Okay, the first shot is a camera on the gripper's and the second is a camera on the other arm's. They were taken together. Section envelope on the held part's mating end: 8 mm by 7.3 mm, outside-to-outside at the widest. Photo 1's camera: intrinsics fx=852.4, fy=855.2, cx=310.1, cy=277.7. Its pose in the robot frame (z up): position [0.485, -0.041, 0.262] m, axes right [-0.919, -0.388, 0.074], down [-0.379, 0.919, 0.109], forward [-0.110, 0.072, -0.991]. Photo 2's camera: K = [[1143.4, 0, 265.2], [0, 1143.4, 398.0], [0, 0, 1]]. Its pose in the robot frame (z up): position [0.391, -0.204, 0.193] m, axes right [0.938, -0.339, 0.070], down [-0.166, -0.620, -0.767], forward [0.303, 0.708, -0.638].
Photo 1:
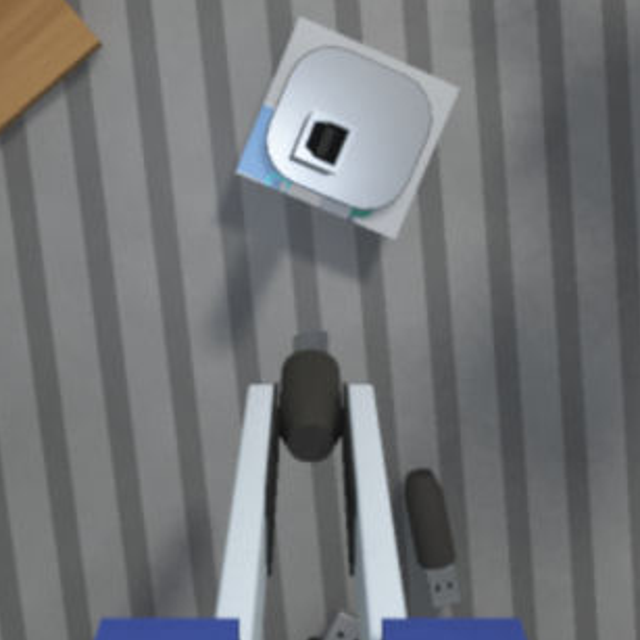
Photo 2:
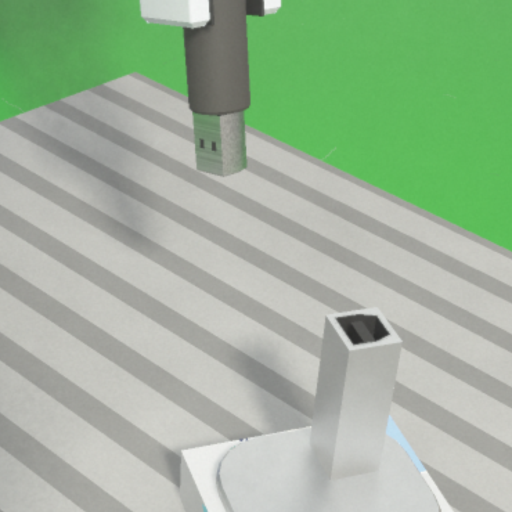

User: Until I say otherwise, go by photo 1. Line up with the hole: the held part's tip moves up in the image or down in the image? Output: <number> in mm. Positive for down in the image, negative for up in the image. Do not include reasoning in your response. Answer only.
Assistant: -44.0
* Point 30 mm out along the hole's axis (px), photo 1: (340,133)
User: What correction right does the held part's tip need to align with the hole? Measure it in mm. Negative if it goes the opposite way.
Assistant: 4.2
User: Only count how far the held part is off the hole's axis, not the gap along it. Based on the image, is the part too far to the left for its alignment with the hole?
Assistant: Yes
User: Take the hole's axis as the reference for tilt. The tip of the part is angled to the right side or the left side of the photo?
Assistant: It is angled to the right side.
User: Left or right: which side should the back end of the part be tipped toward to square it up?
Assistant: Right
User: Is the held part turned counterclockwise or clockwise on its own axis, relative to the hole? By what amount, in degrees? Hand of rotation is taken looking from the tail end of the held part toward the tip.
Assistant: 23 degrees counterclockwise
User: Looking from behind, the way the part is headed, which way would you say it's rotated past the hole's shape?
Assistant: Counterclockwise.
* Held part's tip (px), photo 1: (310,347)
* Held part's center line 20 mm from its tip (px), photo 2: (217,66)
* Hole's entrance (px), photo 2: (363,328)
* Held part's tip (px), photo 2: (223,169)
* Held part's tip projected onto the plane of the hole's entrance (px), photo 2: (221,218)
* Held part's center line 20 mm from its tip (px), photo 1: (310,392)
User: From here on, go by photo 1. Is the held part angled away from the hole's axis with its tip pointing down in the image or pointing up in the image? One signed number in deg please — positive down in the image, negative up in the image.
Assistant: -14
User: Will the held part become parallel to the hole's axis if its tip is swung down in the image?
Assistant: Yes
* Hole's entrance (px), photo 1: (325,141)
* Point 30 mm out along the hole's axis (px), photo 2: (386,180)
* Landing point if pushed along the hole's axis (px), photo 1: (307,338)
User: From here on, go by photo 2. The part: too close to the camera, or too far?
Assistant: Too far
